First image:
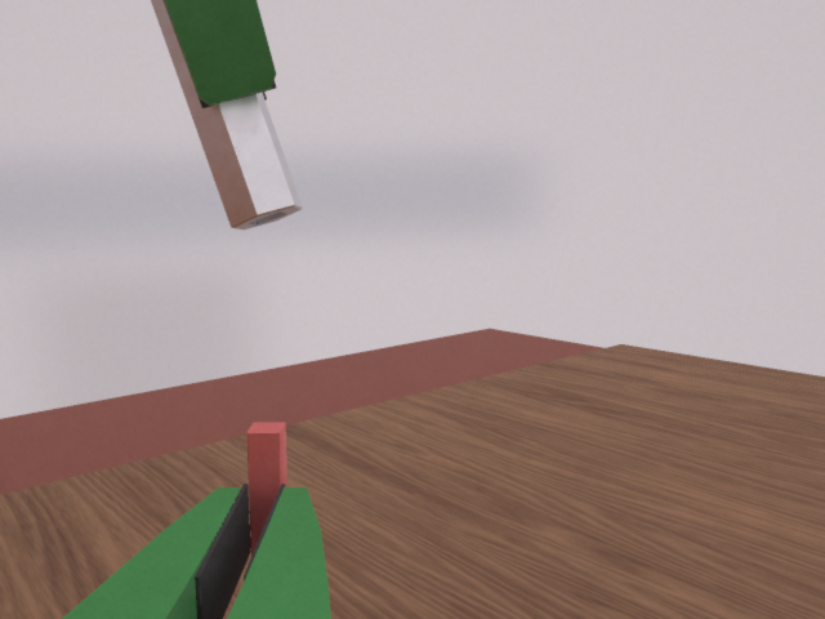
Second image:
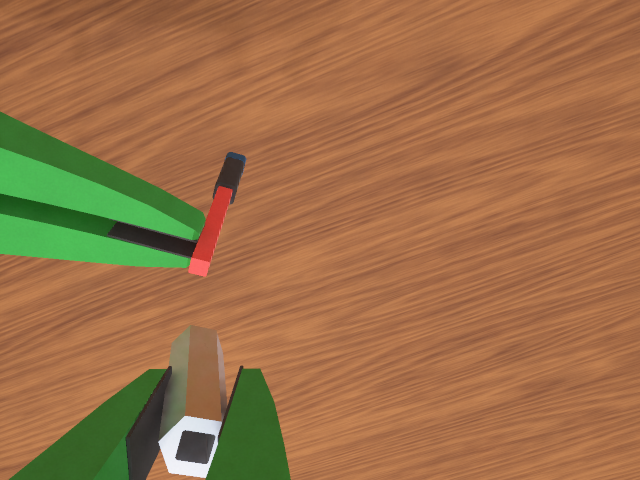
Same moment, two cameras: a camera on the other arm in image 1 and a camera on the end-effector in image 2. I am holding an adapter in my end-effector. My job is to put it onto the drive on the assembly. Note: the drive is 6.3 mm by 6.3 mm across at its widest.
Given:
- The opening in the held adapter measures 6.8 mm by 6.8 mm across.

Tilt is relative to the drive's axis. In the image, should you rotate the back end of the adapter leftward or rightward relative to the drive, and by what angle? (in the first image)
Rightward, 17.3°
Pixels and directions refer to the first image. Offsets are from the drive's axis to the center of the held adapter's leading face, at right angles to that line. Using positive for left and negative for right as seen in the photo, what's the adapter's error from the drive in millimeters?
-1.6 mm
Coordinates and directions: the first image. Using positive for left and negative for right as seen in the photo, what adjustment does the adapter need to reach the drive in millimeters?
+1.6 mm
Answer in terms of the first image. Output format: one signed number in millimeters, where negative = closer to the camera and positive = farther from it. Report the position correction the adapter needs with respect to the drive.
-6.9
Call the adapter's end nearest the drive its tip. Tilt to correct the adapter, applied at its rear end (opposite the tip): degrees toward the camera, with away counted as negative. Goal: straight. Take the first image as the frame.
10.3°
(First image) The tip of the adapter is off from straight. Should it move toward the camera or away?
away
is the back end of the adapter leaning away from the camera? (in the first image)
yes
